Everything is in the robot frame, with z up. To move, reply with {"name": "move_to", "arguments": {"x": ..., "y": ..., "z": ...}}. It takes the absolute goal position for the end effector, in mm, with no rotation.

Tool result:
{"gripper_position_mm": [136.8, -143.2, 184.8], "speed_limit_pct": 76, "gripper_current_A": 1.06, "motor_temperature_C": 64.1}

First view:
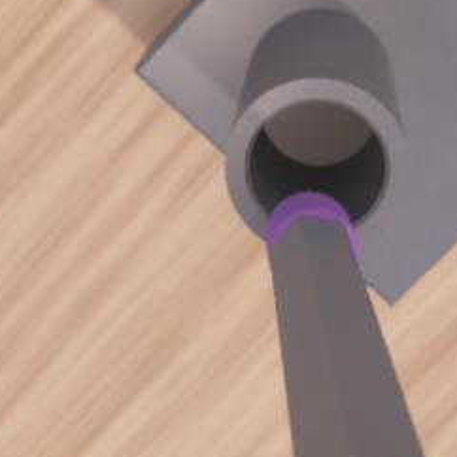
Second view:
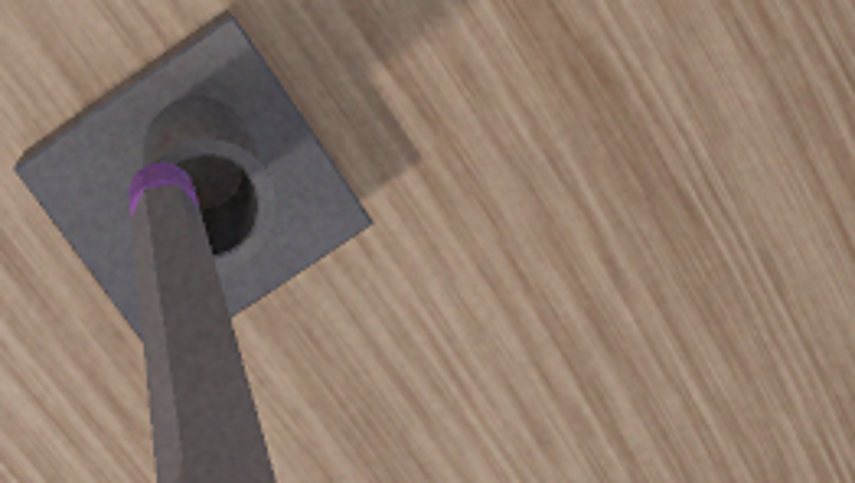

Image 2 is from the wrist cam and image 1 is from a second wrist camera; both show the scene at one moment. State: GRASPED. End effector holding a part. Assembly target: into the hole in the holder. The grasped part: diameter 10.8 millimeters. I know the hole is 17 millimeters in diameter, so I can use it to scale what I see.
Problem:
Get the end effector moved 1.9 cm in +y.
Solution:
{"name": "move_to", "arguments": {"x": 136.8, "y": -124.2, "z": 184.8}}
